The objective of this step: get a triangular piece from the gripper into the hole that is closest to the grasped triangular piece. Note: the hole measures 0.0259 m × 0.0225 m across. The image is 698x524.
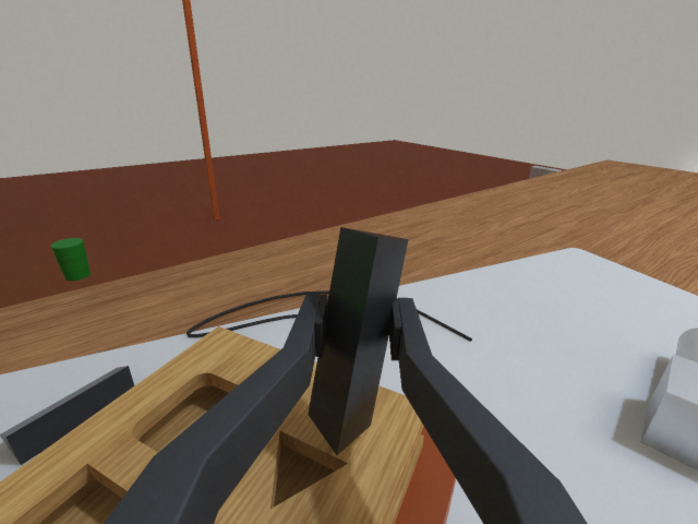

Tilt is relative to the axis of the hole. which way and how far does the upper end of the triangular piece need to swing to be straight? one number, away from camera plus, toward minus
-17°

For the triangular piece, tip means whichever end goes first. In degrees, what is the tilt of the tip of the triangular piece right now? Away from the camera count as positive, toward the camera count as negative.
-17°

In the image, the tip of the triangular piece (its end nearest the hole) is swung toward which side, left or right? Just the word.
left

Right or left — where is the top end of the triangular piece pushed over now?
It is pushed over to the right.

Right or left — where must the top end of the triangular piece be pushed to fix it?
It must be pushed to the left.

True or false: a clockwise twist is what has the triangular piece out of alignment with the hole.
False

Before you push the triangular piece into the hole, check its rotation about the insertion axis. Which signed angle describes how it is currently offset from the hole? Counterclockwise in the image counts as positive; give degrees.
+24°

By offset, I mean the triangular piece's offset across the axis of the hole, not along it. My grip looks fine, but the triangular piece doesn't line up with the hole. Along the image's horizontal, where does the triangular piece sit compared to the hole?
To the right of it.

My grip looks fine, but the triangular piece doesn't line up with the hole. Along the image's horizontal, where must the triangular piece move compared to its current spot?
To the left of it.

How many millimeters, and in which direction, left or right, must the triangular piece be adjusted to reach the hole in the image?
12.1 mm, left

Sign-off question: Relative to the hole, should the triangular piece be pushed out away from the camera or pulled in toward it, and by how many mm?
In toward the camera, 4.7 mm

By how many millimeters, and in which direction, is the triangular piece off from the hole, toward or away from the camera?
4.7 mm away from the camera
